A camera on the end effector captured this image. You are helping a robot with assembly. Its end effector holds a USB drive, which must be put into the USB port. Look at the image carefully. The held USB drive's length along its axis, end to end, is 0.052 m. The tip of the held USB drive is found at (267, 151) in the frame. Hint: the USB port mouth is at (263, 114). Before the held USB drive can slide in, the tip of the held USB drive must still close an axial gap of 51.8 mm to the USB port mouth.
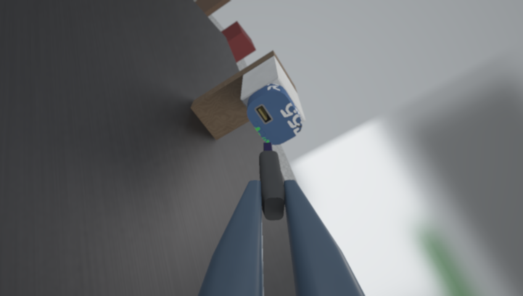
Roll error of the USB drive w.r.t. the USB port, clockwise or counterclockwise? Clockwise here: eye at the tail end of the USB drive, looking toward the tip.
Clockwise
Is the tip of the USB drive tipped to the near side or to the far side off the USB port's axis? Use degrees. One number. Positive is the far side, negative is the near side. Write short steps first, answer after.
If it were straight, the USB drive would be seen about 30° from end-on
It's seen about 28° from end-on
Its tail end leans 30 - 28 = 2° to the near side, so its tip points to the far side
Answer: 2
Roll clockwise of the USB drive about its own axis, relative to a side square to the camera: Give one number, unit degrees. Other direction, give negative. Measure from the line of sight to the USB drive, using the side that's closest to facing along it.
6
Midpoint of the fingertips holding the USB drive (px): (272, 187)
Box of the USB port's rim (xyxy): [255, 105, 271, 123]
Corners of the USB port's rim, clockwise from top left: (255, 108), (262, 105), (271, 119), (265, 123)
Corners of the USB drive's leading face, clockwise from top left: (263, 142), (271, 142), (271, 161), (263, 161)
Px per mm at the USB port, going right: 1.4
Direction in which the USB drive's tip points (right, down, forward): [-0.04, -0.45, 0.89]
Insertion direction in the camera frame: [-0.01, -0.48, 0.88]
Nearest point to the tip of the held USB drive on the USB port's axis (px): (265, 151)
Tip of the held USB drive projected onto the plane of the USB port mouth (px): (265, 114)
